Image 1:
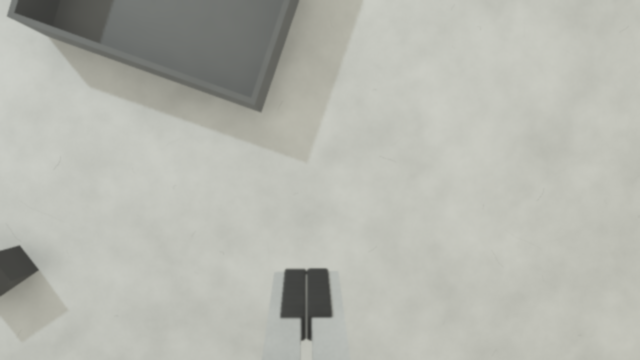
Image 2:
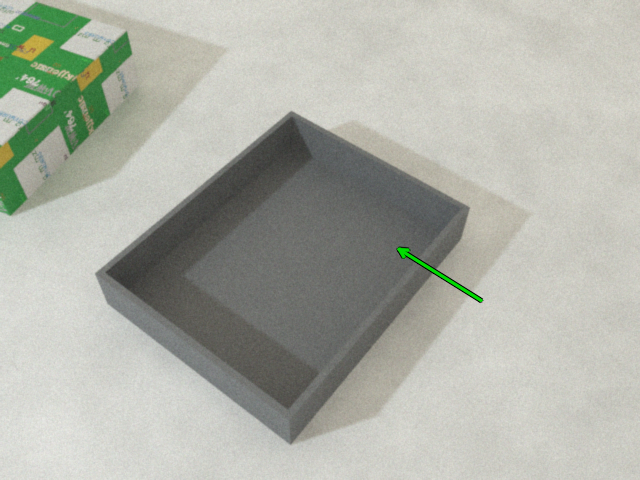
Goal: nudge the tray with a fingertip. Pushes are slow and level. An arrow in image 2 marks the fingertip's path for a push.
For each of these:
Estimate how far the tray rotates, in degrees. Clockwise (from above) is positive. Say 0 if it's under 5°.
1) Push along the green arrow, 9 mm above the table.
-11
